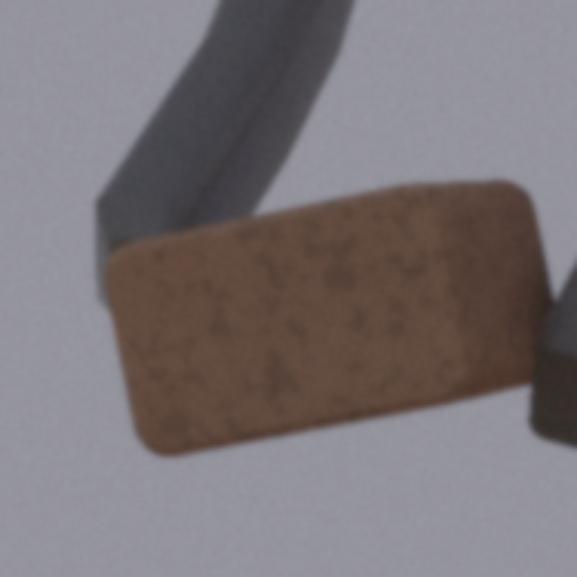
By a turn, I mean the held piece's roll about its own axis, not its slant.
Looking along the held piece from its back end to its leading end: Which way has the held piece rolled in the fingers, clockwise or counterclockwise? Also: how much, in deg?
clockwise, 25°
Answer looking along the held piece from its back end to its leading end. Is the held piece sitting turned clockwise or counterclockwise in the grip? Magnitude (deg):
clockwise, 25°
